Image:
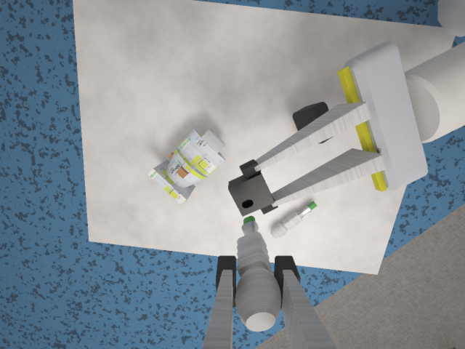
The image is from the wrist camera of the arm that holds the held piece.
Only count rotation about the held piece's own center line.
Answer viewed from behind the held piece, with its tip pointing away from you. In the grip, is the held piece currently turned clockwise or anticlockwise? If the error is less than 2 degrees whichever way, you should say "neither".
anticlockwise

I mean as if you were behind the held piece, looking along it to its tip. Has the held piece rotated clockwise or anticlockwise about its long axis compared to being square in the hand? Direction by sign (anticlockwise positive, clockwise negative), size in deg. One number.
26
